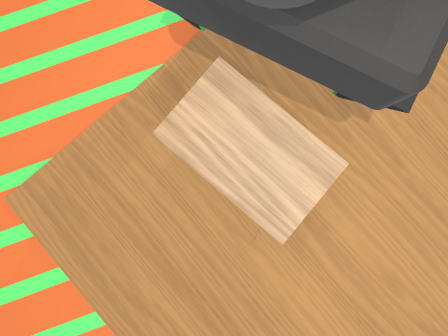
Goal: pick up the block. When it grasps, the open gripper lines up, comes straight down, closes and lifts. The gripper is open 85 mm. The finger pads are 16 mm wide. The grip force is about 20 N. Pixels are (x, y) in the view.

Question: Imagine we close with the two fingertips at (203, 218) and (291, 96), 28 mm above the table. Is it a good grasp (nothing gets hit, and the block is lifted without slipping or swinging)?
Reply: Yes.
